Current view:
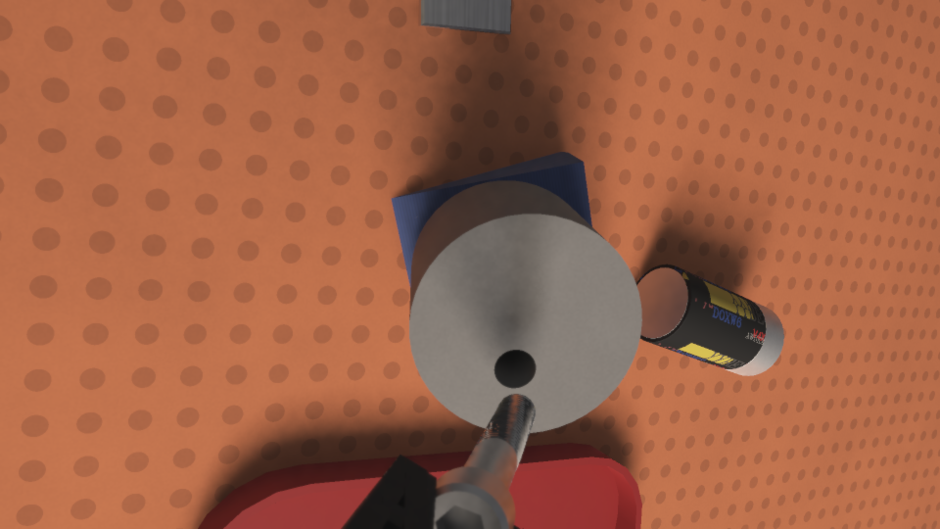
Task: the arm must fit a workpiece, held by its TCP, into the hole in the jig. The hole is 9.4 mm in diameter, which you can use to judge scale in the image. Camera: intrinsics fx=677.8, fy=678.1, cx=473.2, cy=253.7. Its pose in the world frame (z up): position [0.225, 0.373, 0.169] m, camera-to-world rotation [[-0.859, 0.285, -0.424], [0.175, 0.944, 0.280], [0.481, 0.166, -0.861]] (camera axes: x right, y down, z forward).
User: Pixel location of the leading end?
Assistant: (517, 411)
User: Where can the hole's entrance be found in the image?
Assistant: (515, 369)
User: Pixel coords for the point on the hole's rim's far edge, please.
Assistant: (520, 387)
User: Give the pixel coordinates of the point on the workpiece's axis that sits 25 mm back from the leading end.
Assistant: (497, 453)
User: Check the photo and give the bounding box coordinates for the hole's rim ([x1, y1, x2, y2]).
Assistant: [494, 349, 536, 388]
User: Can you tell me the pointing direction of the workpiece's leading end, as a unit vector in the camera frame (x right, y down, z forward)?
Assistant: [0.20, -0.06, 0.98]
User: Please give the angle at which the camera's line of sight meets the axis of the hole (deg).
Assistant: 26.5
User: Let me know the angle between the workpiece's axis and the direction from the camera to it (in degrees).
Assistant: 18.2
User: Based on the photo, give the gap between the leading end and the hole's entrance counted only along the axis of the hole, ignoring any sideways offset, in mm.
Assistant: 12.3
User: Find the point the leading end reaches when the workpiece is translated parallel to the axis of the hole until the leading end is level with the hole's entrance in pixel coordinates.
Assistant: (509, 384)
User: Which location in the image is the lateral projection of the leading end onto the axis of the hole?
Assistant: (523, 395)
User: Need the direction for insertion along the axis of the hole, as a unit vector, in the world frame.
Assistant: [-0.42, 0.00, -0.91]
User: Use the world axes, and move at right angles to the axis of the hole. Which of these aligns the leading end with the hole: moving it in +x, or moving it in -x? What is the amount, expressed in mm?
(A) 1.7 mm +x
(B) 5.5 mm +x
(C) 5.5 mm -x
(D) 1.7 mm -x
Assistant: D
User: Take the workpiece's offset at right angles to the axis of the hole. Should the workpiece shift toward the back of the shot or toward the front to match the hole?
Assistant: Toward the front
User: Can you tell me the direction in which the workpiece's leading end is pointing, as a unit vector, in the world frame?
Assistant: [-0.60, 0.25, -0.76]
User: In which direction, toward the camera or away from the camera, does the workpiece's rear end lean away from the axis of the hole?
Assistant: Toward
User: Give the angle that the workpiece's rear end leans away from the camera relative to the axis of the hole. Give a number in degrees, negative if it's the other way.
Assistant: -16.3
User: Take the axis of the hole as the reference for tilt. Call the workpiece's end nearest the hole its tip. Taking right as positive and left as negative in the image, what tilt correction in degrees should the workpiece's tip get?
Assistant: -11.7°
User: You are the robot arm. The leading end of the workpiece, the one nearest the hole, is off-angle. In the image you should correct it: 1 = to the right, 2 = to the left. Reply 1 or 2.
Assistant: 2
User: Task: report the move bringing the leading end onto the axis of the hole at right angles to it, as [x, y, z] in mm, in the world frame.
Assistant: [-1.7, -3.5, 0.8]
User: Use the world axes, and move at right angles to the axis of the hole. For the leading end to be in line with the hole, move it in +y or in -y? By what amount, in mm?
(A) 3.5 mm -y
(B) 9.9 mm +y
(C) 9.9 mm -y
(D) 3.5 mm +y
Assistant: A
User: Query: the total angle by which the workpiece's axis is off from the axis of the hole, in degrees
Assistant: 20.0
